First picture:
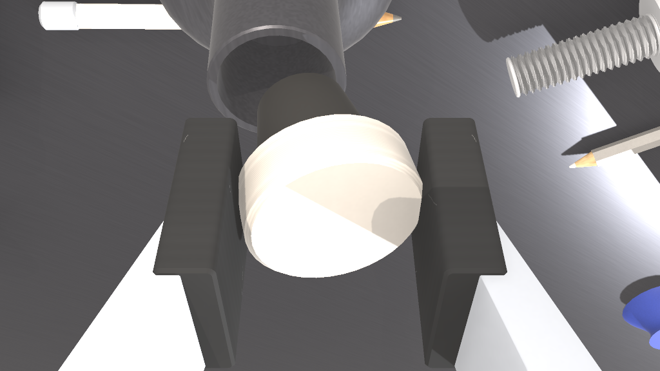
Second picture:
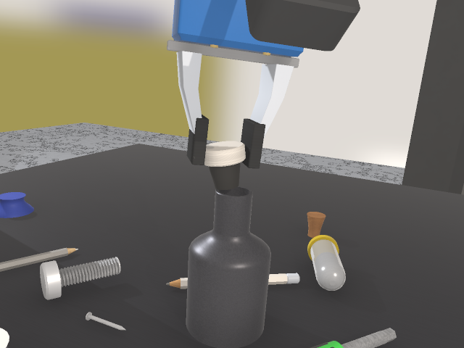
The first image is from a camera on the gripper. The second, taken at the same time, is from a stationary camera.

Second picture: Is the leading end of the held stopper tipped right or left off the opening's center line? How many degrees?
Right, 10°
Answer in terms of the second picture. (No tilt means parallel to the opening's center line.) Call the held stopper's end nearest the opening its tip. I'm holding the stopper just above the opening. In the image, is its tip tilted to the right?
Yes
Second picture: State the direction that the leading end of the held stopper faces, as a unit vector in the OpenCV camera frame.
[0.11, 0.95, 0.30]
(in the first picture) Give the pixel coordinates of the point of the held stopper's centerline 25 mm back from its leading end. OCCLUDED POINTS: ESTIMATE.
(331, 204)
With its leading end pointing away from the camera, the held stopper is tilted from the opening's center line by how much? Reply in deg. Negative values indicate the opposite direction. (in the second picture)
2
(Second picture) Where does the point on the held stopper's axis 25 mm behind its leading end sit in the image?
(223, 152)
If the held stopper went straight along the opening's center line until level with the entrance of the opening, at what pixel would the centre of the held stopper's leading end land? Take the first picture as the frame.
(301, 100)
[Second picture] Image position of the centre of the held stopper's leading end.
(226, 185)
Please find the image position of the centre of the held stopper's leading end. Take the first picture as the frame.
(301, 109)
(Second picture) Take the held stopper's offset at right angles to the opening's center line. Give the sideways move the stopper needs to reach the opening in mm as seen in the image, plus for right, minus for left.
+5 mm
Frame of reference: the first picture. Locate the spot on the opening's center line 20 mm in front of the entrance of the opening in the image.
(277, 159)
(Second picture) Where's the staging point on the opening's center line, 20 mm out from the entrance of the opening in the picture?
(236, 163)
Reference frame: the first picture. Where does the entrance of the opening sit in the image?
(277, 85)
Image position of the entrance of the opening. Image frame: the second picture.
(234, 191)
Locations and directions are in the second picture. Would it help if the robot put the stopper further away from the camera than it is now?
No
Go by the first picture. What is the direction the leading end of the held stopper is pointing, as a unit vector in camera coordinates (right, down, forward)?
[-0.23, -0.72, 0.65]
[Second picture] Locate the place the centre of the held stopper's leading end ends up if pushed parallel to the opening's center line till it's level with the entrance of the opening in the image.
(226, 189)
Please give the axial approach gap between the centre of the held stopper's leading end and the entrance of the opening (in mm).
3 mm
